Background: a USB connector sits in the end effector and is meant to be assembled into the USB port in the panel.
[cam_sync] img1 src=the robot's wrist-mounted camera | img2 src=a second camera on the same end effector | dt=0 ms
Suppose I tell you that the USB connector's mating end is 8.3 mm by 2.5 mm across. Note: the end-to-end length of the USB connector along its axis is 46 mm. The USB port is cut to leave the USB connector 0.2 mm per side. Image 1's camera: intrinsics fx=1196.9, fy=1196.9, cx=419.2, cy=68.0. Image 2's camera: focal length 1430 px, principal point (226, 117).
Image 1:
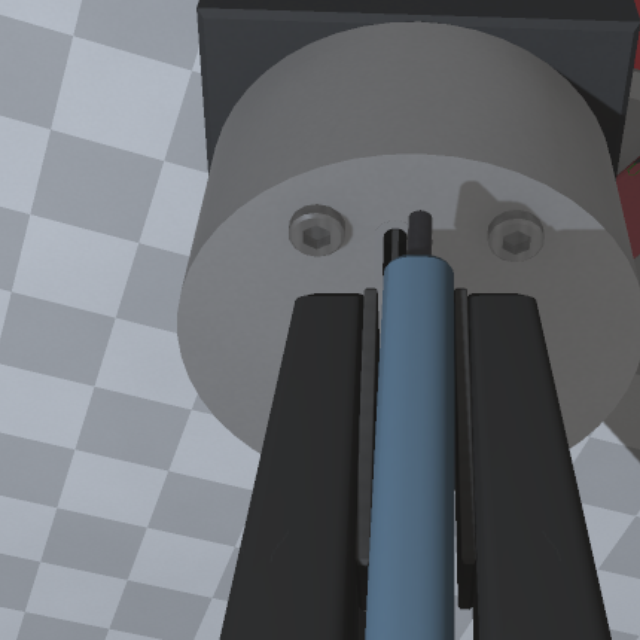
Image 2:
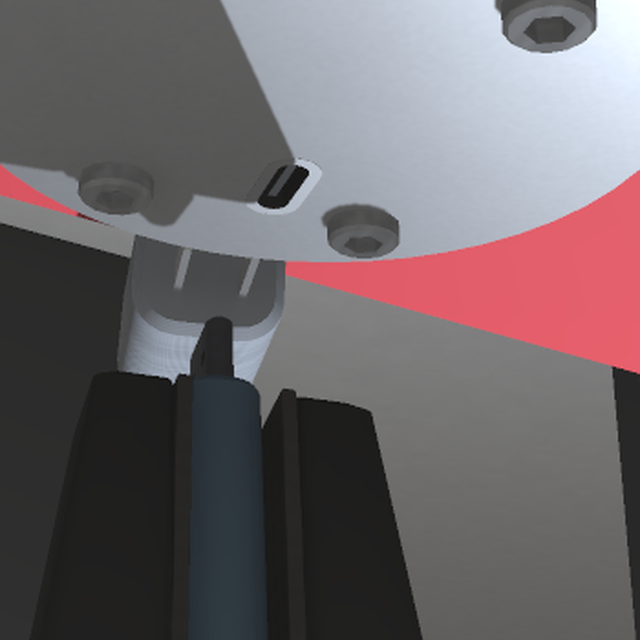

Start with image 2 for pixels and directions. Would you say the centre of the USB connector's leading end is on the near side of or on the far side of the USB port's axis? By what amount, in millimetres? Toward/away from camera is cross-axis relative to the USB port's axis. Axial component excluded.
11.1 mm to the far side
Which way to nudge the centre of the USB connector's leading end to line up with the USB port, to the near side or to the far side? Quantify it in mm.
11.1 mm to the near side
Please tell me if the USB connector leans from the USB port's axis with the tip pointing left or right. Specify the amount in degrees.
4° left
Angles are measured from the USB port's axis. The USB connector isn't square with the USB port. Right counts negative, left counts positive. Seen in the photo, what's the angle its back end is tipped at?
-4°
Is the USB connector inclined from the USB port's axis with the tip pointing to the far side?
Yes
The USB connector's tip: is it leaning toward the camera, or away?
away
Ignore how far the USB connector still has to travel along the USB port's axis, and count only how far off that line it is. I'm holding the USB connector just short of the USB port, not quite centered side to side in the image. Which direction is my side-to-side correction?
Rightward.
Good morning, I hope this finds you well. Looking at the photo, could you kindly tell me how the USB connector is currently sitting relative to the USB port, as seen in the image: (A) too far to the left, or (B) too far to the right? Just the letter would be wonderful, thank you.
A
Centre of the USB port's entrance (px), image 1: (394, 255)
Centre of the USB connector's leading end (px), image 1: (420, 233)
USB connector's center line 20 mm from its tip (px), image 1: (416, 398)
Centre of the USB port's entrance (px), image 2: (282, 187)
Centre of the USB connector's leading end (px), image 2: (211, 339)
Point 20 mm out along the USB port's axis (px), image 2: (274, 403)
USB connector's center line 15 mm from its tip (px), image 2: (212, 490)
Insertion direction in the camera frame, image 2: [0.06, -0.86, 0.51]
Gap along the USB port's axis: 10.2 mm
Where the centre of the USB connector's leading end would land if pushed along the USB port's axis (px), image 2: (217, 238)
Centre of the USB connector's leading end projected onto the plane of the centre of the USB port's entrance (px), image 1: (420, 175)
